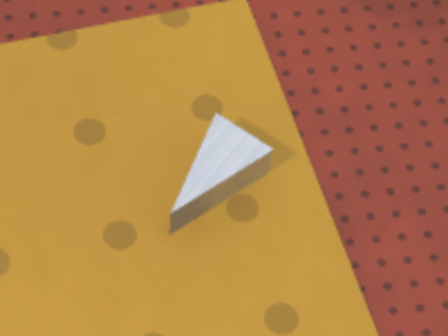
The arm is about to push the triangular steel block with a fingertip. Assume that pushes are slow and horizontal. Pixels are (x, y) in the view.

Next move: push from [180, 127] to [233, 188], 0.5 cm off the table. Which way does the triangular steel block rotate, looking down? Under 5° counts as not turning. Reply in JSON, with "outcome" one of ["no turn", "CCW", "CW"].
{"outcome": "CW"}
